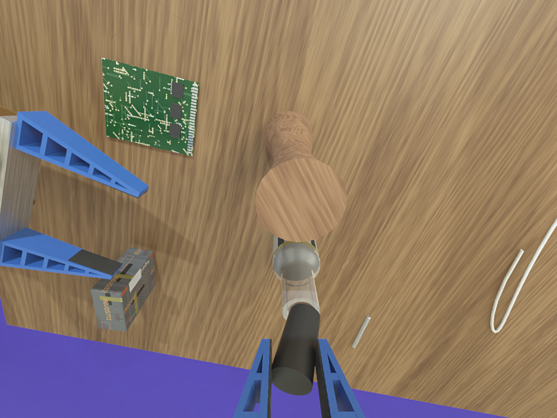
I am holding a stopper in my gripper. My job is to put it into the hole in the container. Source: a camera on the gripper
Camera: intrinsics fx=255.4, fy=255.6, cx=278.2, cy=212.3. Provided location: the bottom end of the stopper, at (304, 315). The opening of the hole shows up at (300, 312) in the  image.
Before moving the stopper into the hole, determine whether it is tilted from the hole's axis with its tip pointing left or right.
right
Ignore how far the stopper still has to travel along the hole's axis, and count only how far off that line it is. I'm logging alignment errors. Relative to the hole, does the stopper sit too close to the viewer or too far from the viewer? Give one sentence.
It sits too close to the viewer.
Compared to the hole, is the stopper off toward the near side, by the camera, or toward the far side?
Toward the near side, 23.5 mm.
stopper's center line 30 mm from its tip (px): (290, 381)
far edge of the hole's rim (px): (302, 321)
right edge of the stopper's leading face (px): (320, 317)
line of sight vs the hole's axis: 48 degrees
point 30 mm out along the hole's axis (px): (305, 361)
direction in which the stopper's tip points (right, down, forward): [0.26, -0.45, 0.85]
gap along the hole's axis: 23.3 mm
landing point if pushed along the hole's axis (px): (300, 280)
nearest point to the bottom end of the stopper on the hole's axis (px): (304, 348)
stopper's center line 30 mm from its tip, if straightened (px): (312, 383)
